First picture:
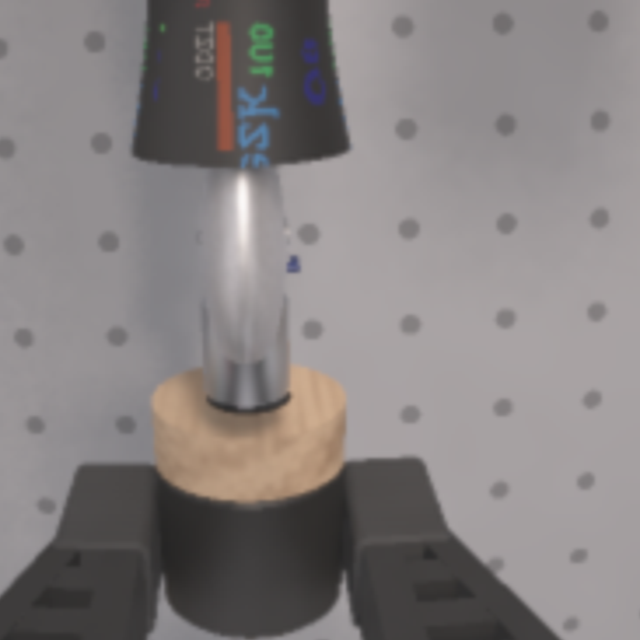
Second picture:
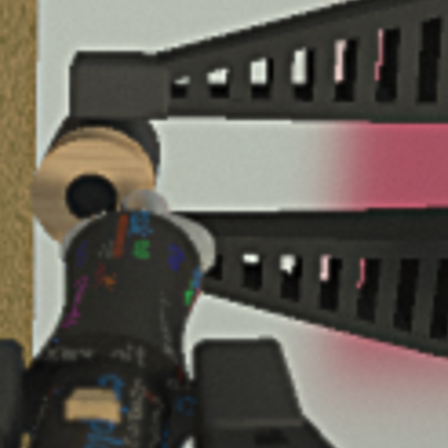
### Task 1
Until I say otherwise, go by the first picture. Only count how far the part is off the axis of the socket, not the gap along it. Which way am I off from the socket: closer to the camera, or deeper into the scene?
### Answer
Closer to the camera.
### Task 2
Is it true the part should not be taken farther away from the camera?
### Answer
No
